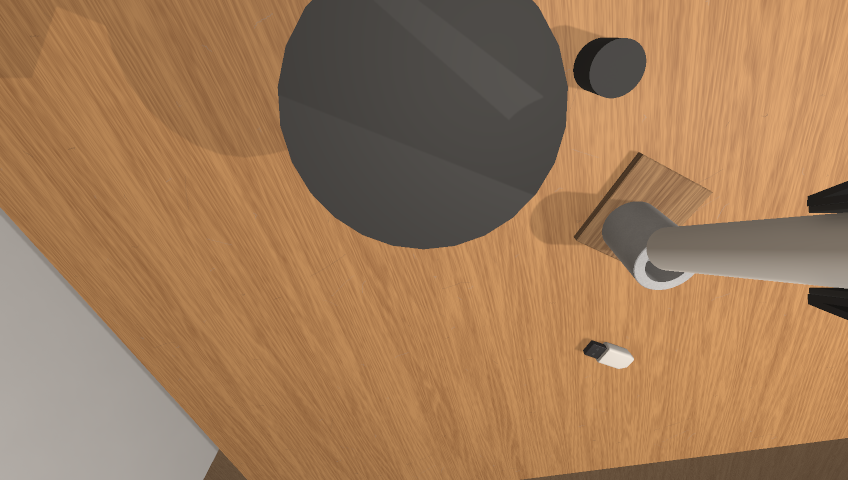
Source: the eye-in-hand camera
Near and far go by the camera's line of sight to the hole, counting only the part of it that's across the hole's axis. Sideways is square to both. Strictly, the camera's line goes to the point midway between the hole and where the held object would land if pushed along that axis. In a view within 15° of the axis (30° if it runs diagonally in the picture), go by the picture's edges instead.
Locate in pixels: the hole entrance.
(668, 264)
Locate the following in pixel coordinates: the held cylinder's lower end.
(668, 248)
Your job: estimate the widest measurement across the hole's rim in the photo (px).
49 px
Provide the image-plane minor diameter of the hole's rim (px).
33 px
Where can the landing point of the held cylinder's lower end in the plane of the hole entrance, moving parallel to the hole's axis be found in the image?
(641, 224)
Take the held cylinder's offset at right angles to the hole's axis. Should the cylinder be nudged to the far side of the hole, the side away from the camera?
Yes
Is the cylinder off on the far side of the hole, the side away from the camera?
No
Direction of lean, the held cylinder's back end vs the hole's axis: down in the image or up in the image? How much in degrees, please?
up, 23°
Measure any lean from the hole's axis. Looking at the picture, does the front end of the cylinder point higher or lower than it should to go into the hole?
lower
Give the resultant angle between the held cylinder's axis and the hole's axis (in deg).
30°
